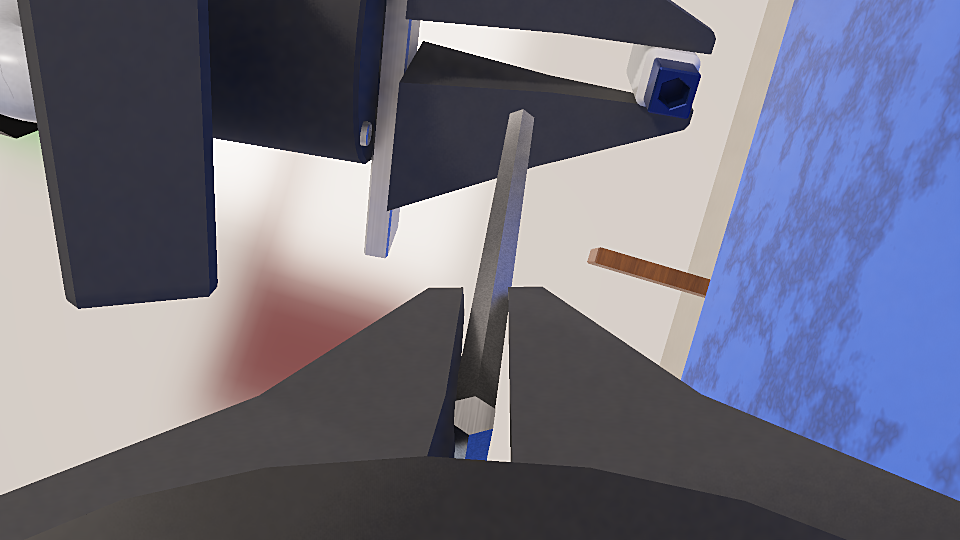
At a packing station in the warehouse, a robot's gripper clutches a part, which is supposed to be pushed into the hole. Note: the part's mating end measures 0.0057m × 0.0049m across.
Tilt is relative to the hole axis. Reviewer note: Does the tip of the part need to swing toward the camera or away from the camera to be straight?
The tip needs to swing 5° away from the camera.
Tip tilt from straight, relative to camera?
5° toward the camera.
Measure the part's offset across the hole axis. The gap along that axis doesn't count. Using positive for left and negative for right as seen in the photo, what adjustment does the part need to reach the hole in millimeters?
-31.0 mm
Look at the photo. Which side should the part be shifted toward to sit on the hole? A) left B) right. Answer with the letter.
B
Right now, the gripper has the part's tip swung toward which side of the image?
Right
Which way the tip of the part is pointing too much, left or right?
It points too much to the right.
